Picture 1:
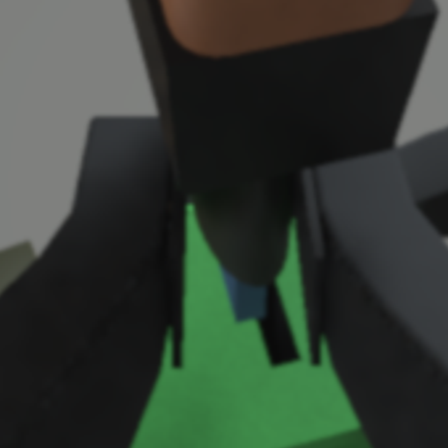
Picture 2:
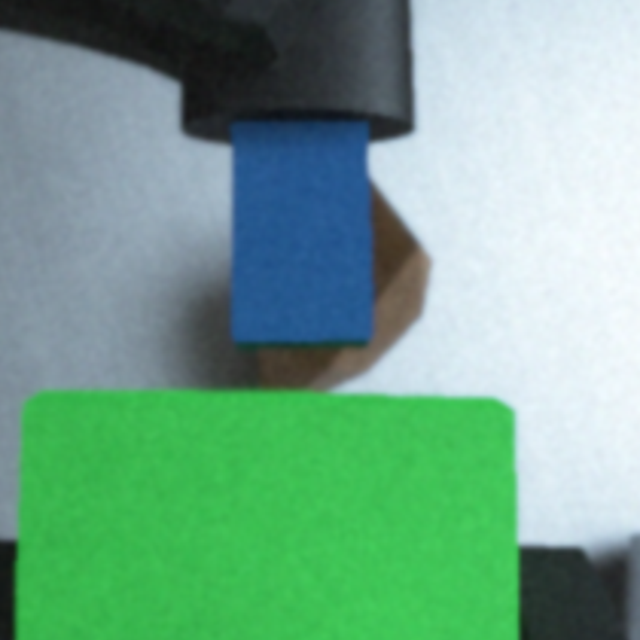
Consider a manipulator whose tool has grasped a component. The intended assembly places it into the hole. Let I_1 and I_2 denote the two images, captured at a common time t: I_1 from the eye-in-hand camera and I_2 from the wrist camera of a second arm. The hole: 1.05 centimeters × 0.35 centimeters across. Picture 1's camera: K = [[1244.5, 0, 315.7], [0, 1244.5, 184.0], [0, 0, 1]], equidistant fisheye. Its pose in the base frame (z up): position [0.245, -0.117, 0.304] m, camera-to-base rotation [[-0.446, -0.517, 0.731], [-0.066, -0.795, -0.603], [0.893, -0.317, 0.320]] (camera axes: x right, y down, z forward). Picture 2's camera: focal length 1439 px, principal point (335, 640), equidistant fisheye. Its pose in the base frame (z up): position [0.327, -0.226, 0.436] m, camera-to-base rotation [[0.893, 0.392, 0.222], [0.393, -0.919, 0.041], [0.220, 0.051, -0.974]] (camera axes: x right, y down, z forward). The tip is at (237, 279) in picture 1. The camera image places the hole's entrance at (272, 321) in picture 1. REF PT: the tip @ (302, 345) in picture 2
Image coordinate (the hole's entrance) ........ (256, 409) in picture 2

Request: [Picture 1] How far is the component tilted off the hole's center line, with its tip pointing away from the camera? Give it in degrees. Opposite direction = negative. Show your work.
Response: If it were straight, the component would be seen about 26° from end-on
It's seen about 25° from end-on
Its back end leans 26 - 25 = 1° towards the camera, so its tip points away from the camera
Answer: 1

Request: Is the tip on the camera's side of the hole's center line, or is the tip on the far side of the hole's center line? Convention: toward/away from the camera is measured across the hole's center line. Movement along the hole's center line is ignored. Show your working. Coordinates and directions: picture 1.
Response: Picture 1: tip at (237, 279), hole at (272, 321)
Picture 2: tip at (302, 345), hole at (256, 409)
Let g be the gap along the axis, d the offset away from picture 1's camera, and s the offset to the right in picture 1
s ≈ -3.6 mm
In picture 1 it looks 4.4 mm out along the axis: 0.41 g + 0.91 d + 0.03 s = 4.4
In picture 2 it looks 4.7 mm out along the axis: 0.98 g + 0.05 d + 0.19 s = 4.7
Solving: g = 5.4 mm, d = 2.5 mm
Answer: Far side

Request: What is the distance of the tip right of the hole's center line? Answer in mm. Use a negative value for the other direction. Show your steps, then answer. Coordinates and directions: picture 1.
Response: Tip at (237, 279), hole at (272, 321)
Gap along the axis ≈ 5.4 mm
Pushed straight in, it lands at (238, 301)
Its miss has a component of 33.5 px left
Scale that way ≈ 9.22 px/mm
Offset = 33.5 / 9.22 = 3.6 mm
Answer: -3.6

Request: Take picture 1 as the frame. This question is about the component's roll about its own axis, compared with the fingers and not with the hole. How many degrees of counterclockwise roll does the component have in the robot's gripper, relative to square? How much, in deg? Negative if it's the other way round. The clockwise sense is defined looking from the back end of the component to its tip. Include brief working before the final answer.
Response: Across its tip, its midline runs from (224, 282) to (250, 276)
Square in the fingers, that would run from (223, 279) to (250, 279)
So it's rolled about 14° counterclockwise
Answer: 14

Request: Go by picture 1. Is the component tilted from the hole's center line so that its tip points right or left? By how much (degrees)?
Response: 2 degrees left

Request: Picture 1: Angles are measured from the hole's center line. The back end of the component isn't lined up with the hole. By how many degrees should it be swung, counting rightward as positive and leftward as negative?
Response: -2°

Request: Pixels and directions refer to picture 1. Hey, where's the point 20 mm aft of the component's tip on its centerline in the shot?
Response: (238, 185)

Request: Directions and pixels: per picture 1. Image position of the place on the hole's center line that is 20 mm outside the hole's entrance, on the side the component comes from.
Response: (272, 232)

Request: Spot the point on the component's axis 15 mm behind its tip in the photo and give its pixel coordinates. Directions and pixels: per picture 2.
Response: (299, 150)

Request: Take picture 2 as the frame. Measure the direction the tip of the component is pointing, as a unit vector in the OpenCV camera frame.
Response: [0.02, 1.00, -0.01]

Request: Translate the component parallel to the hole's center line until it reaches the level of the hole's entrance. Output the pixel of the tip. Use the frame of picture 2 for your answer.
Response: (301, 417)
